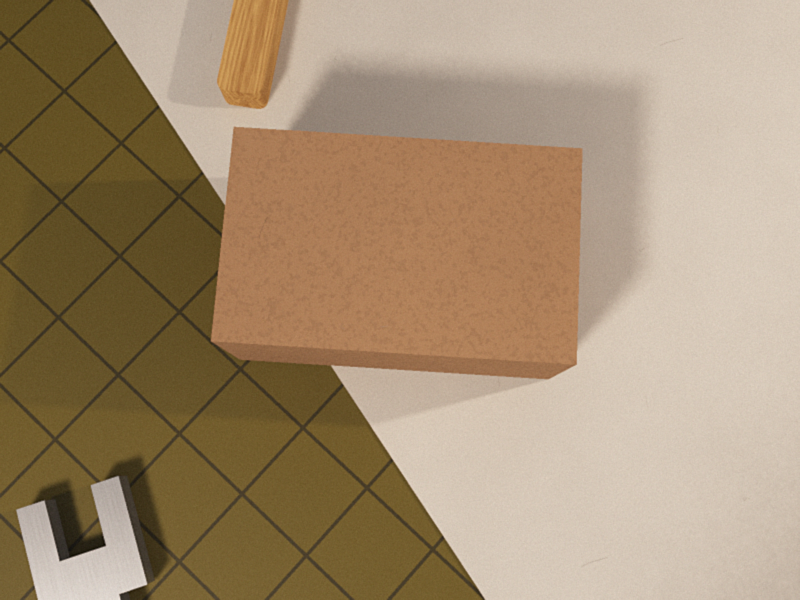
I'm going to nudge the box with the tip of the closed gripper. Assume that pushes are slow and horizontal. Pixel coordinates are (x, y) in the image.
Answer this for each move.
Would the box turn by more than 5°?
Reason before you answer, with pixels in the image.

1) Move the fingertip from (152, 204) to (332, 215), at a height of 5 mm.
Center of mass: (400, 260)
Looking along the push, its line passes 25 mm left of the center of mass.
Pushing on the left turns it clockwise.
Answer: Yes
